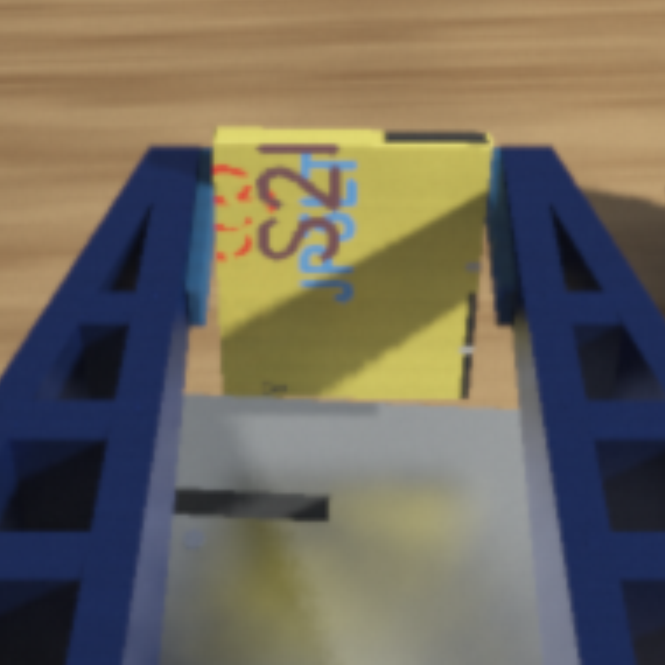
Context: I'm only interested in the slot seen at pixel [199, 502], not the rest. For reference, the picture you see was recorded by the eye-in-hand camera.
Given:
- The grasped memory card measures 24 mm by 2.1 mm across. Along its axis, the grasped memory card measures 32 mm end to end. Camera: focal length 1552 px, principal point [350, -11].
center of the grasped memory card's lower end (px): [345, 391]
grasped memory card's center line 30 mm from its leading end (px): [352, 154]
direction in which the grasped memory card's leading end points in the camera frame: [-0.02, 0.83, 0.55]
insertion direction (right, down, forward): [-0.01, 0.82, 0.57]
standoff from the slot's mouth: 7.0 mm
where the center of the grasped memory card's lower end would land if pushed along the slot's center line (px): [345, 438]
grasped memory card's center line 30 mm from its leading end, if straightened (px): [348, 157]
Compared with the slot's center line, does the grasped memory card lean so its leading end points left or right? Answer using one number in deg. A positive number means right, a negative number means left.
-1
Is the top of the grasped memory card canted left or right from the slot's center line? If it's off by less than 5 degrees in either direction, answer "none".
none
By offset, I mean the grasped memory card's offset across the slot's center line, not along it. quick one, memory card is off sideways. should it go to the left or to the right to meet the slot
to the left
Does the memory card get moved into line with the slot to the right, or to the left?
left
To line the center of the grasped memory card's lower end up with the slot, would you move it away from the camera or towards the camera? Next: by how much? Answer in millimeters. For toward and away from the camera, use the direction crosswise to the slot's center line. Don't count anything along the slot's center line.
towards, 6.9 mm
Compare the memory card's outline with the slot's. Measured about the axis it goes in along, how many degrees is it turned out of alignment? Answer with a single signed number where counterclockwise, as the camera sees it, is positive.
+3 degrees
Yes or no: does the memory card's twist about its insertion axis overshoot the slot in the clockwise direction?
No
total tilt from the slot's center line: 1 degree
